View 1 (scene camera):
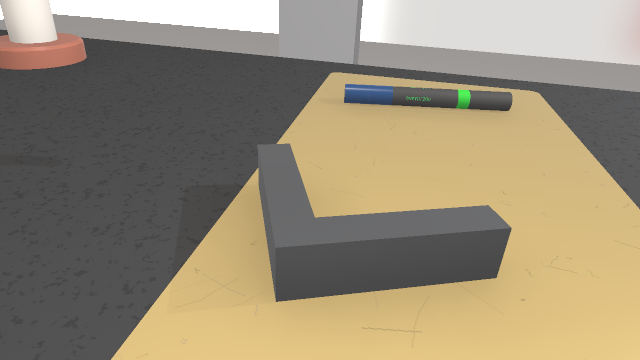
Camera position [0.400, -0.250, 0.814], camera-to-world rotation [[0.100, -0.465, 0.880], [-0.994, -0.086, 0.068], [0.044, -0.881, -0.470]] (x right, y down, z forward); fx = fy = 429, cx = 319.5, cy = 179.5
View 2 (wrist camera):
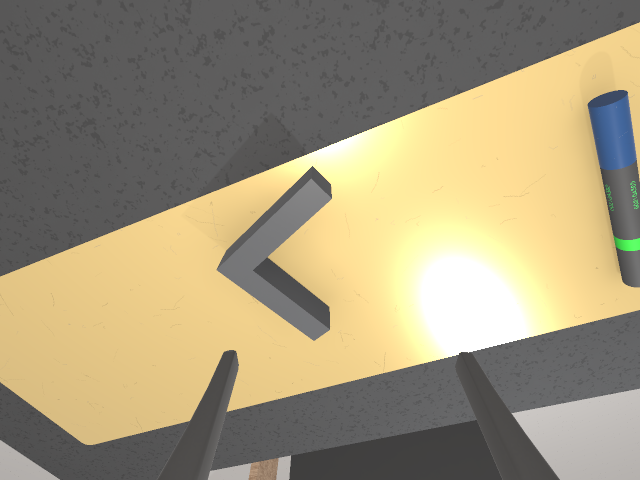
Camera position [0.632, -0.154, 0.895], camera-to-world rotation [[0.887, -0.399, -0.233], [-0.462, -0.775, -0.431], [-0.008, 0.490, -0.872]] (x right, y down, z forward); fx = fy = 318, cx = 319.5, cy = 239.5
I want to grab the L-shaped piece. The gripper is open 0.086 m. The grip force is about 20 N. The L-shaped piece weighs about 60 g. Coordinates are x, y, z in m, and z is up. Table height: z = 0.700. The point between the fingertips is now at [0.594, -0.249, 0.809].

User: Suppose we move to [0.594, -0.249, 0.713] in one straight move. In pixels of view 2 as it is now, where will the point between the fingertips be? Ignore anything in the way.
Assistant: [337, 239]

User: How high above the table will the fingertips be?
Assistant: 0.013 m

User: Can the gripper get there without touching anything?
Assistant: No

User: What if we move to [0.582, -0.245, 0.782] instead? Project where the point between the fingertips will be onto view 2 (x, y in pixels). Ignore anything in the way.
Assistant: [316, 313]

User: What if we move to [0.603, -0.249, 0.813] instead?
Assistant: [368, 360]

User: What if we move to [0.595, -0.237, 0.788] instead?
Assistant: [334, 299]

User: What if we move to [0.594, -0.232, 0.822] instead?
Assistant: [328, 359]

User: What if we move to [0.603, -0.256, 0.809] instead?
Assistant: [373, 362]

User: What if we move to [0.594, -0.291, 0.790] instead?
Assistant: [380, 379]

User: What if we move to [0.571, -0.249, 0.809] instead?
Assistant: [296, 376]

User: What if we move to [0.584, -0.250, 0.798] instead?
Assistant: [326, 345]
